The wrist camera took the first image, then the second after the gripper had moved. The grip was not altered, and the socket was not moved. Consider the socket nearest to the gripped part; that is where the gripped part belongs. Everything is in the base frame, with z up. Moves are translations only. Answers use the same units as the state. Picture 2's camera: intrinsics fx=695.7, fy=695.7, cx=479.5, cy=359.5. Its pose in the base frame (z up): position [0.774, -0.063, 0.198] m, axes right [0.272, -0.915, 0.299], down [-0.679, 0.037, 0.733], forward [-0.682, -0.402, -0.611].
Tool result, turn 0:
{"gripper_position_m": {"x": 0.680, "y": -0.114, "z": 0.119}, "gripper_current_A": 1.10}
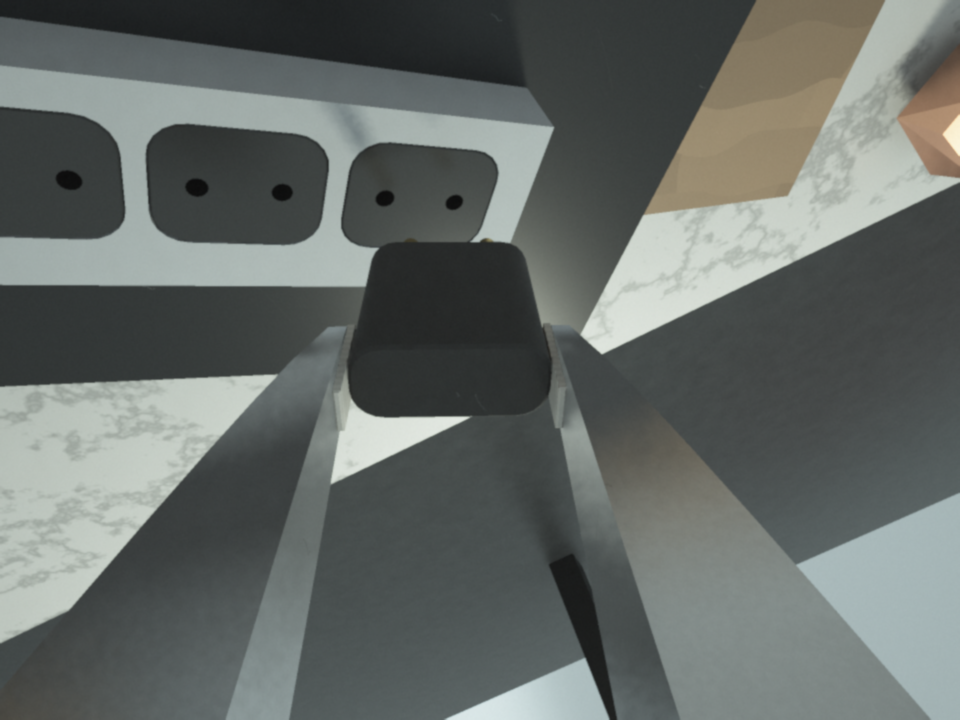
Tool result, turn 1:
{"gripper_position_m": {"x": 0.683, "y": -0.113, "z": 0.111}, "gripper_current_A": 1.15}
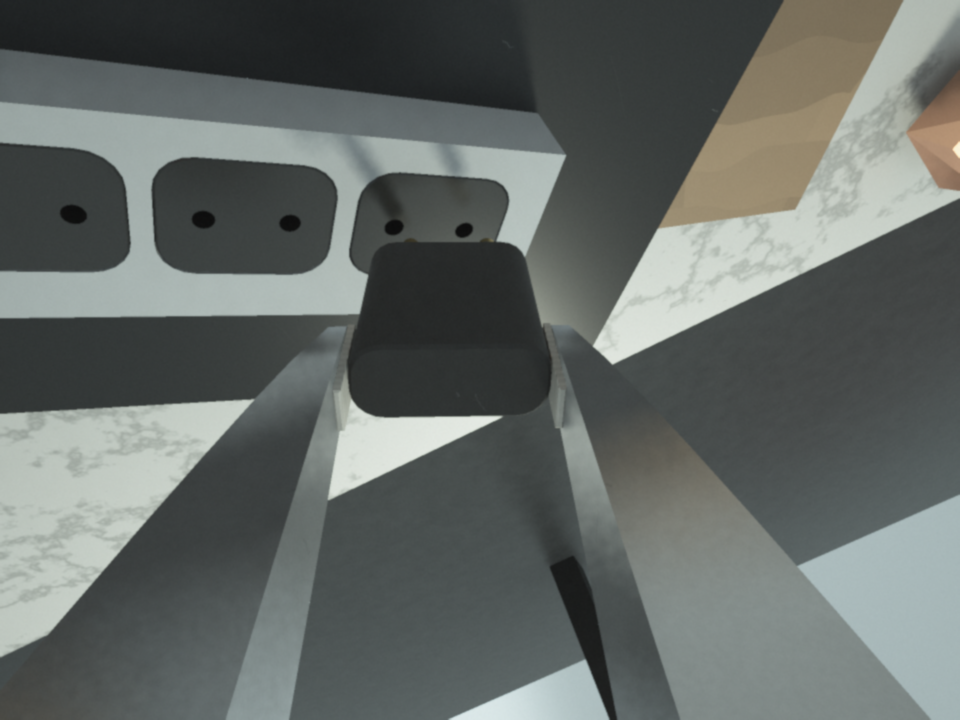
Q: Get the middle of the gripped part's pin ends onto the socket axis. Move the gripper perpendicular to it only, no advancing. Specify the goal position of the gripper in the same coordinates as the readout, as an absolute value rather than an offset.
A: {"x": 0.683, "y": -0.110, "z": 0.111}
